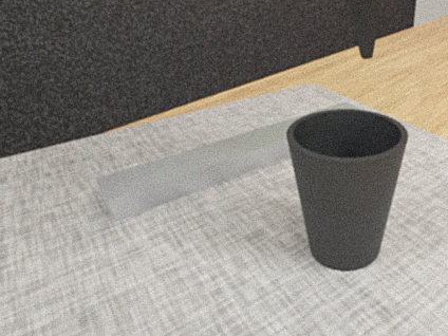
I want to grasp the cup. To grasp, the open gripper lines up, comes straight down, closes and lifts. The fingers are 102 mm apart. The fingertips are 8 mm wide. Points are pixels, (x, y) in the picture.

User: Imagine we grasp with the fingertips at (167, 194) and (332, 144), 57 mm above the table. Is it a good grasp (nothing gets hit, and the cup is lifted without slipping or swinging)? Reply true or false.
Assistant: false
